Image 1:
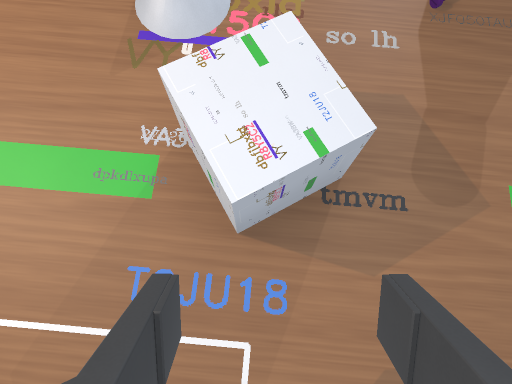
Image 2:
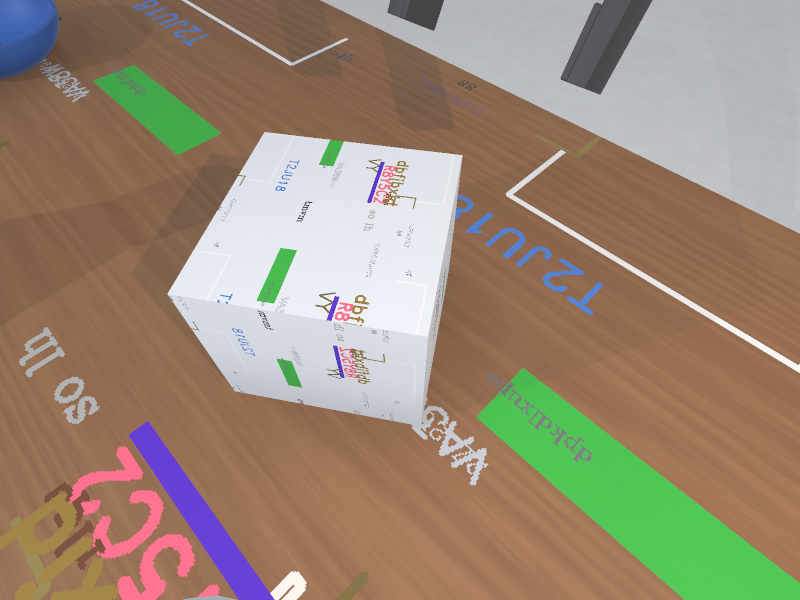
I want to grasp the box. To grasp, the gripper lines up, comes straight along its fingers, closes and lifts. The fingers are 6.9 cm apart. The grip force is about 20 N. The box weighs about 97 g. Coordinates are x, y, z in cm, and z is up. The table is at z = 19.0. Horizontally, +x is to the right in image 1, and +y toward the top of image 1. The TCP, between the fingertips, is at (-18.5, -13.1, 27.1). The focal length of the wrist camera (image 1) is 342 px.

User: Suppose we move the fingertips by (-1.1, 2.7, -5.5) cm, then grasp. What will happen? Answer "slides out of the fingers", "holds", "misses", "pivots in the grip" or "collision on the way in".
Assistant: misses

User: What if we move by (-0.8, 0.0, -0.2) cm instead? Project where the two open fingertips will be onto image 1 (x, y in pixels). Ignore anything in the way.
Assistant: (158, 305) and (353, 305)

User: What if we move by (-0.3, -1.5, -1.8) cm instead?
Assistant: (179, 347) and (359, 346)

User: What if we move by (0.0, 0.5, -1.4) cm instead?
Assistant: (188, 291) and (365, 292)

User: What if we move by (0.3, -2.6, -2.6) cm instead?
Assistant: (197, 374) and (371, 374)

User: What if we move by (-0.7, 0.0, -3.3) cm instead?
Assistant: (180, 305) and (337, 305)

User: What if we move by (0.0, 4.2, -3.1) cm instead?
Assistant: (199, 212) and (345, 212)

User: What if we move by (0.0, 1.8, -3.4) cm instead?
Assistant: (197, 264) and (348, 264)
